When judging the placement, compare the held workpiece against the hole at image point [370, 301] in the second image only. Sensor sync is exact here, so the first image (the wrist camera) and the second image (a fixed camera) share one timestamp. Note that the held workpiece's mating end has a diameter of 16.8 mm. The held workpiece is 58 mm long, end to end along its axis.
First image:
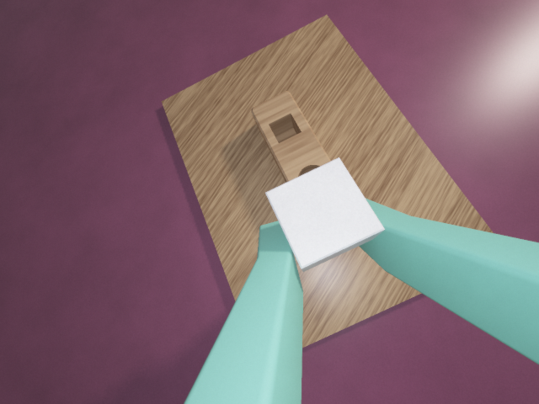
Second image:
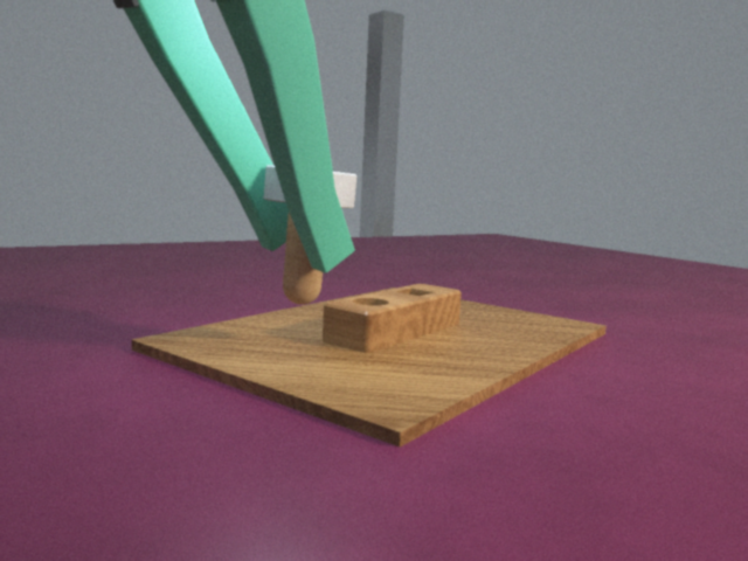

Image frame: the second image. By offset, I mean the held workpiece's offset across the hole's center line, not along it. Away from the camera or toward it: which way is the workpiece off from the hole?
toward

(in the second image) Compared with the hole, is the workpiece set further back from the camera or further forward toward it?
Further forward

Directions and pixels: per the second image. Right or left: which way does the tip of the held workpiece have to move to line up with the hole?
Right
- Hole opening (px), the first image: (312, 178)
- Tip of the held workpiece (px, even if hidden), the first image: (319, 242)
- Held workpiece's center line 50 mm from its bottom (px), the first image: (320, 216)
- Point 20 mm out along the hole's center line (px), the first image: (312, 164)
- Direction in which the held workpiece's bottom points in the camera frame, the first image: [0.17, 0.32, 0.93]
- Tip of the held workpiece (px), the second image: (300, 303)
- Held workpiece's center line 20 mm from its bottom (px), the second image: (304, 258)
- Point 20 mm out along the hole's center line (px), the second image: (372, 259)
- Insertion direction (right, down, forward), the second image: [-0.05, 0.98, 0.17]
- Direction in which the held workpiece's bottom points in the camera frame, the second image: [-0.10, 0.98, 0.15]
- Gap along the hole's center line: 1.4 mm
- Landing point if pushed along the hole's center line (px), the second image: (300, 307)
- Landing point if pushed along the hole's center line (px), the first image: (319, 242)

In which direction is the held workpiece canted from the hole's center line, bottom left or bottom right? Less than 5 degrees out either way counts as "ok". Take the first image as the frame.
ok
